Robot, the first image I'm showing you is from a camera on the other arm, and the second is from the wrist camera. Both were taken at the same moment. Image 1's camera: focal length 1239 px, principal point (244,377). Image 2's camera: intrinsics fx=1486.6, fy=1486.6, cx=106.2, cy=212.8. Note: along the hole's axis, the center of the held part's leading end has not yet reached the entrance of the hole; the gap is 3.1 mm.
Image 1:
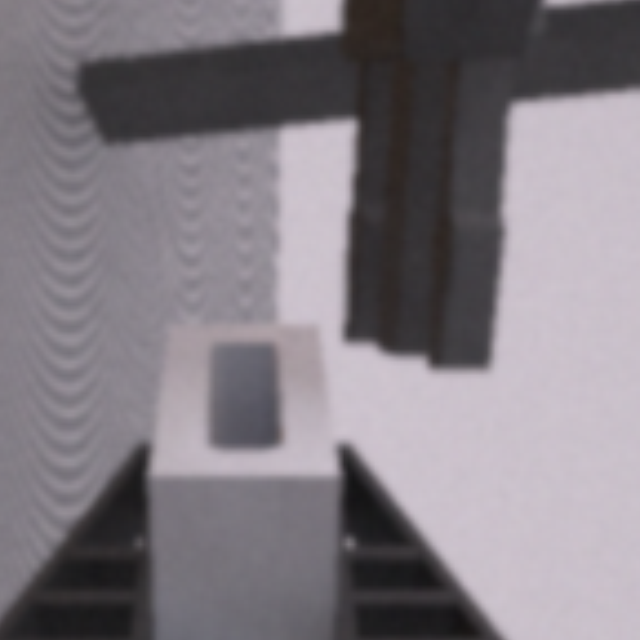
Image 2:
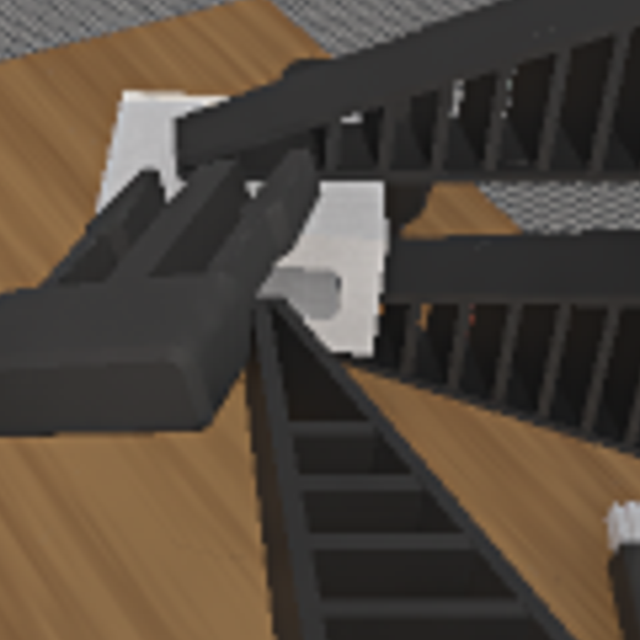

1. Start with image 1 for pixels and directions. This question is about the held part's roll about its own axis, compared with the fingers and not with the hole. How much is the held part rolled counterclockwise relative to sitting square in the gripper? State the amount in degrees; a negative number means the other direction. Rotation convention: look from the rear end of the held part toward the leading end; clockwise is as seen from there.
+19
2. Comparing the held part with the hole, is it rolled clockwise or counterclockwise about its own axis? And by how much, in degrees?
Counterclockwise, 20°
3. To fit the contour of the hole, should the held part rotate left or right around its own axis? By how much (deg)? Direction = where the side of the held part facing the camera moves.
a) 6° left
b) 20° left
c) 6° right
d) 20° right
b
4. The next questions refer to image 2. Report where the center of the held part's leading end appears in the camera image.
(228,181)
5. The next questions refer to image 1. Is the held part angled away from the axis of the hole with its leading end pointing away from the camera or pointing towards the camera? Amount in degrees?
Towards, 17°
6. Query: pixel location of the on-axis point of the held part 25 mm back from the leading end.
(428,96)
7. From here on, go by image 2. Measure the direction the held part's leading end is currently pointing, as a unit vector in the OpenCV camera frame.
[0.40, -0.46, 0.79]
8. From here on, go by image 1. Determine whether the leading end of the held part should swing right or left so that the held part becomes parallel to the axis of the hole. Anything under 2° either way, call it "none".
none
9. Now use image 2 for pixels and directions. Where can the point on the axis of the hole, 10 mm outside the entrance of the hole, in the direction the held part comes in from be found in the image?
(231,340)
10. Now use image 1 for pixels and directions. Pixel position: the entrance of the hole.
(244,390)
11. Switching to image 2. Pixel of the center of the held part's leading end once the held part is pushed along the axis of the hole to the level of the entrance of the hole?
(230,167)
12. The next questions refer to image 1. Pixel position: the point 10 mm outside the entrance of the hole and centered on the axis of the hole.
(244,296)
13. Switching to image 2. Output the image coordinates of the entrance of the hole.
(235,288)
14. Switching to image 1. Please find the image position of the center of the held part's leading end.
(411,355)
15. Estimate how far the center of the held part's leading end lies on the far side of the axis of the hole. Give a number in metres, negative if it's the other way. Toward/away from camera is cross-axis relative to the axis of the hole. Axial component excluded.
+0.003
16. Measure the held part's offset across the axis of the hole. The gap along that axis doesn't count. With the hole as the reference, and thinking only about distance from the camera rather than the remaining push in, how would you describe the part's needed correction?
Closer to the camera
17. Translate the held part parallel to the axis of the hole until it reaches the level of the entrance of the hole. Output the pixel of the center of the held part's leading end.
(410,384)
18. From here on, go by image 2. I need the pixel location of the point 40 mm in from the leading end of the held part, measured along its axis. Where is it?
(76,382)
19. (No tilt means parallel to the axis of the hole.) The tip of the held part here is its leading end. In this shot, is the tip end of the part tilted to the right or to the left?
It's tilted to the right.
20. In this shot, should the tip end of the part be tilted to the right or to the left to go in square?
It should be tilted to the left.
